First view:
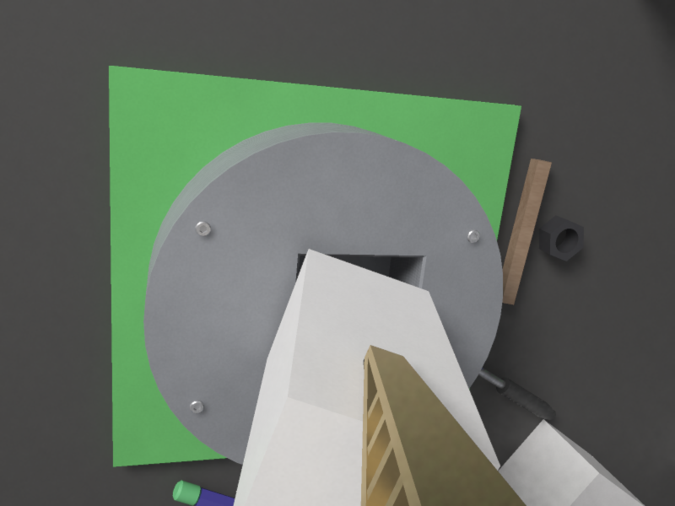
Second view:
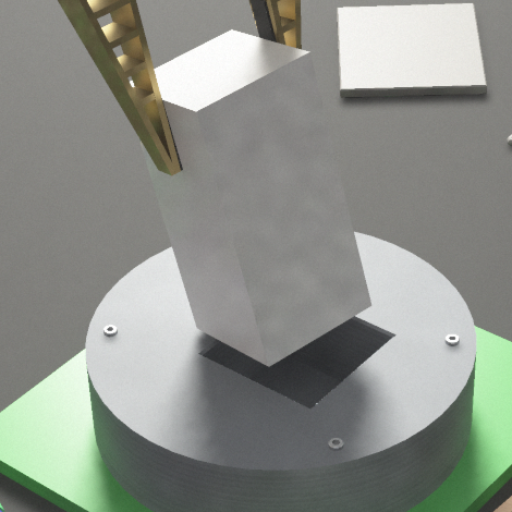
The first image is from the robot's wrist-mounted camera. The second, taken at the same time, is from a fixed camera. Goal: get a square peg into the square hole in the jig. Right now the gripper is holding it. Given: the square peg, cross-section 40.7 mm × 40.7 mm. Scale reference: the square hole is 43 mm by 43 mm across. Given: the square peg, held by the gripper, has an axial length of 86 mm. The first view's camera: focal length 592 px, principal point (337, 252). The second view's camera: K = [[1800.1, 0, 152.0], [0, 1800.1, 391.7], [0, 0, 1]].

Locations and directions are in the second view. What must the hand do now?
Tilt the square peg's rear end 12° right and 8° closer to the camera, pivoting on its tip. Turn it 15° counterclockwise, as seen from its rear end. Move the square peg 4.4 mm right and 4.2 mm closer to the camera. Then guide it straight in.
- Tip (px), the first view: (346, 325)
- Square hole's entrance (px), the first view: (357, 317)
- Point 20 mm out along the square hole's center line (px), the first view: (375, 343)
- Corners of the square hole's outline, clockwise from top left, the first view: (300, 256), (424, 258), (407, 371), (290, 376)
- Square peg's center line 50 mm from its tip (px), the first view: (350, 411)
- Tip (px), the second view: (283, 317)
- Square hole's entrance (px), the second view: (297, 344)
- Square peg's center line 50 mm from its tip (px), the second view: (244, 178)
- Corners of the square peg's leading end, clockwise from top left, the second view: (196, 328), (296, 271), (372, 305), (268, 366)
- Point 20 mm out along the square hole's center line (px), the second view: (296, 294)
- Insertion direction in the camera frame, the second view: [0.07, 0.76, 0.65]
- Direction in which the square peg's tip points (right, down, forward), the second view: [0.27, 0.82, 0.50]
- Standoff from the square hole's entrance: 7.8 mm
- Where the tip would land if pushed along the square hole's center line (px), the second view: (283, 336)
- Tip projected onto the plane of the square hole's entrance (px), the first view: (340, 316)

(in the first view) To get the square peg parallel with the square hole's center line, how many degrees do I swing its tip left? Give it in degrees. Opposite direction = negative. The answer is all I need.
15

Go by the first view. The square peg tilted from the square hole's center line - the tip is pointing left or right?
Right
